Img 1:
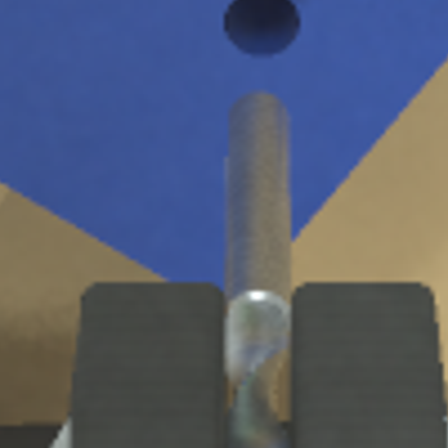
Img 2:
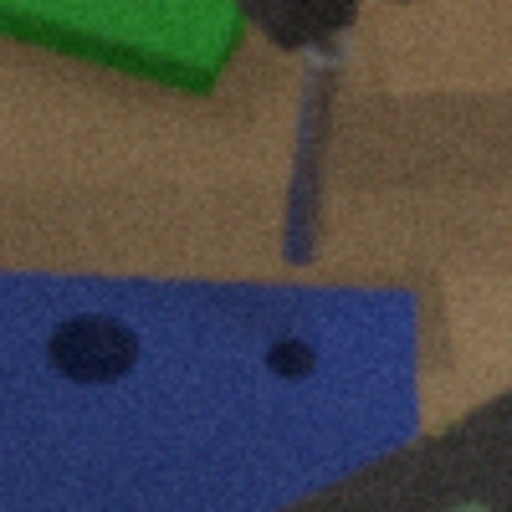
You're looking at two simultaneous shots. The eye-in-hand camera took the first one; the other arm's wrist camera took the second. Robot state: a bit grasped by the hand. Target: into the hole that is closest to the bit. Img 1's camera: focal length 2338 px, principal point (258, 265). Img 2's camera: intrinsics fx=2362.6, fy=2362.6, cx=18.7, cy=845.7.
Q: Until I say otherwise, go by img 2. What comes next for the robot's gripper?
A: It's lined up and straight, so guide it straight in.
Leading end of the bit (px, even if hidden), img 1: (258, 115)
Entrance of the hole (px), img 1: (261, 22)
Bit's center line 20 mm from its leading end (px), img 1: (258, 262)
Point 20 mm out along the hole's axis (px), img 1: (262, 148)
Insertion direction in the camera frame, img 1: [0.00, -0.54, 0.84]
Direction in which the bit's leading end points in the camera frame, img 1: [0.00, -0.54, 0.84]
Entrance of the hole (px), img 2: (291, 359)
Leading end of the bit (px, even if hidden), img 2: (300, 254)
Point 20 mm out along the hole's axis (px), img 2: (309, 226)
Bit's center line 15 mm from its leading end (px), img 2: (315, 144)
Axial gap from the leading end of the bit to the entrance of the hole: 15.8 mm
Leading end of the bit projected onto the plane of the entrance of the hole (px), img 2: (286, 358)
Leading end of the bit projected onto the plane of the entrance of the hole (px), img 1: (257, 18)
